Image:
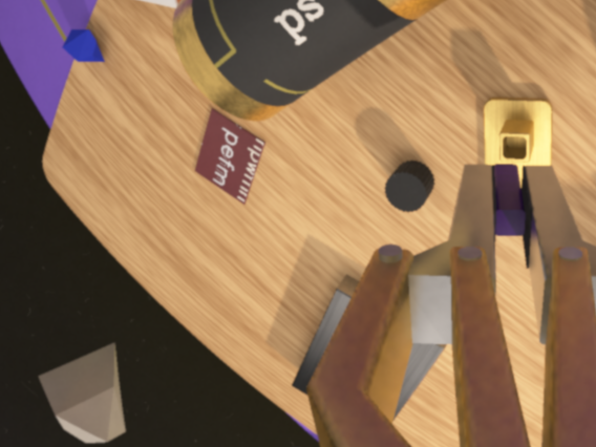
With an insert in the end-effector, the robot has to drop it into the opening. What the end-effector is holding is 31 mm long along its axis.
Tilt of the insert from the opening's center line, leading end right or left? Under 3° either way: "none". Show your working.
Leading end at [505, 175]
30 mm back along its center line: [509, 220]
If it were straight, that would be at [489, 220]
The difference has a component of 19.0 px right
At about 3.87 px/mm, that's 19.0 / 3.87 = 4.9 mm
Its tail end leans asin(4.9 / 30) = 9° that way, so its leading end points left
Answer: Left
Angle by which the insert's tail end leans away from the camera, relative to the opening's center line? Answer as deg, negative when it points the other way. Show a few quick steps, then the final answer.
Leading end at [505, 175]
30 mm back along its center line: [509, 220]
If it were straight, that would be at [489, 220]
The difference has a component of 5.5 px toward the camera
At about 3.37 px/mm, that's 5.5 / 3.37 = 1.6 mm
Its tail end leans asin(1.6 / 30) = 3° that way, so its leading end points away from the camera
Answer: -3
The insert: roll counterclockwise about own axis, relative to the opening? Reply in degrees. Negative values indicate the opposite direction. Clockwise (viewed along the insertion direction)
-2
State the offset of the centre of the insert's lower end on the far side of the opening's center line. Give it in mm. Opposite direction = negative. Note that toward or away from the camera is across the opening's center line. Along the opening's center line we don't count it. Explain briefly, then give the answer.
Leading end at [505, 175], opening at [514, 147]
Gap along the axis ≈ 32.4 mm
Pushed straight in, it lands at [517, 140]
Its miss has a component of 8.1 px toward the camera
Scale that way ≈ 2.58 px/mm
Offset = 8.1 / 2.58 = 3.1 mm
Answer: -3.1
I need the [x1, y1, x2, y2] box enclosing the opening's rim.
[502, 136, 526, 159]
